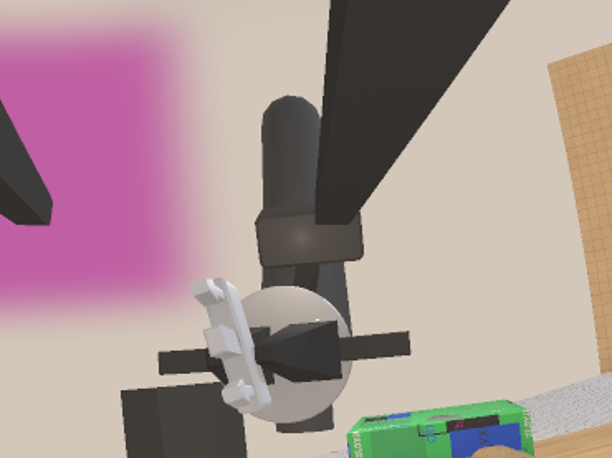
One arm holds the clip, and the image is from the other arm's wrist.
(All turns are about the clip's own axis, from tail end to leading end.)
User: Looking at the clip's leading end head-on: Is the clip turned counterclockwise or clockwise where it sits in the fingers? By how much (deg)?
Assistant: counterclockwise, 13 deg
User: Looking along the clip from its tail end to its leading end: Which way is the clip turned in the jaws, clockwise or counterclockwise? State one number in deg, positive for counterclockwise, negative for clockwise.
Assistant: -13
